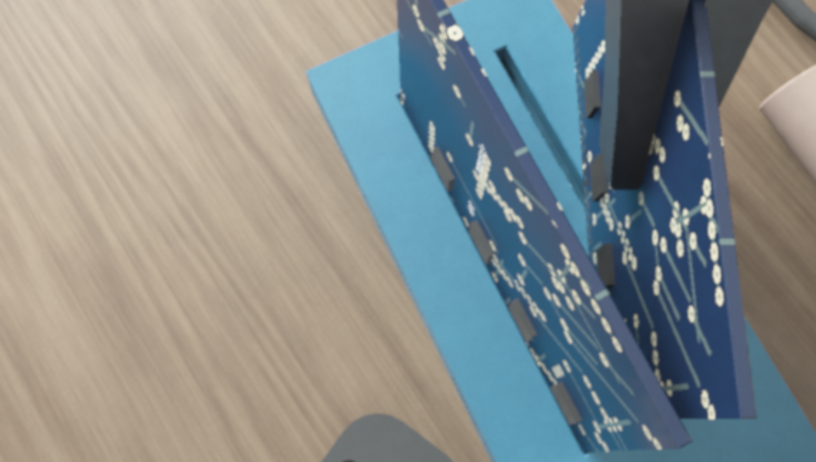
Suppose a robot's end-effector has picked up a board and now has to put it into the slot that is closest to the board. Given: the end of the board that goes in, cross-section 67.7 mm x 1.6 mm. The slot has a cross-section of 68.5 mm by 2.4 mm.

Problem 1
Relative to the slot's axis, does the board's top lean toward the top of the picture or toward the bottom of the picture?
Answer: Down
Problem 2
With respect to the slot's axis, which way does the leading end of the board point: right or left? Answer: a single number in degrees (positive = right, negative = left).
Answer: -1.7
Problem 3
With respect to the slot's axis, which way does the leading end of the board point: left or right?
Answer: Left
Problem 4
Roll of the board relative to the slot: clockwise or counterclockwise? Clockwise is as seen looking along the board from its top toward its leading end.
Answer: Clockwise
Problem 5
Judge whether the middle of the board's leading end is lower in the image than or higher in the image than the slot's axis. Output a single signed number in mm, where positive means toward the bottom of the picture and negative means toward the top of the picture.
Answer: 0.8
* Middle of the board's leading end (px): [589, 209]
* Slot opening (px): [593, 209]
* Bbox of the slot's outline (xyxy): [496, 49, 703, 393]
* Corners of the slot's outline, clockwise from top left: [496, 54], [507, 49], [703, 387], [691, 393]
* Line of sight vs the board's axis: 17.8°
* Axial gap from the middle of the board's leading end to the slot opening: 2.7 mm
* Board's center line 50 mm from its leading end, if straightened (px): [666, 101]
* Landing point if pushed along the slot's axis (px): [586, 214]
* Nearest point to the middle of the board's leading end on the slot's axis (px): [596, 205]
